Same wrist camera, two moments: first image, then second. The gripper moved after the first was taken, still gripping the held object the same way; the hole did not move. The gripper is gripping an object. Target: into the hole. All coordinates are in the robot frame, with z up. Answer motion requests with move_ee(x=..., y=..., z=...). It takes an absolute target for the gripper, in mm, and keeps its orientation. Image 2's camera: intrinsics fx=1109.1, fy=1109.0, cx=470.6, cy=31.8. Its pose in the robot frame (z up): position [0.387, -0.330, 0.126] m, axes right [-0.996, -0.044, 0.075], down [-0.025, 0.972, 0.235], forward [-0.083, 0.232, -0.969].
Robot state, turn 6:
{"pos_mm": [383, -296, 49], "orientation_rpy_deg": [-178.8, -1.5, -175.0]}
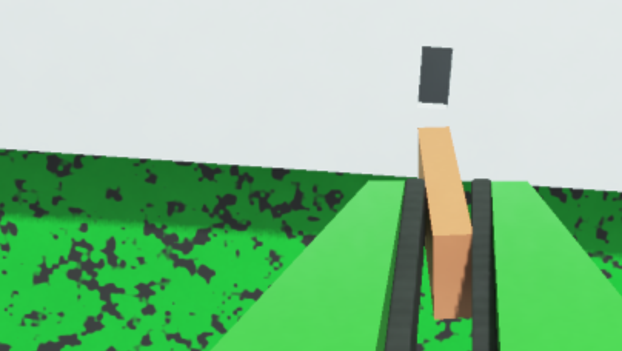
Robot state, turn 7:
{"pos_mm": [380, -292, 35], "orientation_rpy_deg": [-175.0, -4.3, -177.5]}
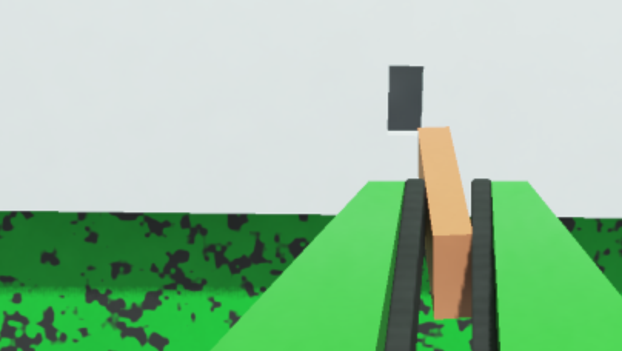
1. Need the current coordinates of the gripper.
[380, -292, 35]

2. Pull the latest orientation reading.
[-175.0, -4.3, -177.5]

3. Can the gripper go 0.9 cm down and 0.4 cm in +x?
move_ee(x=384, y=-292, z=26)

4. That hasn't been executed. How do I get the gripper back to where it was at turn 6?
move_ee(x=383, y=-296, z=49)
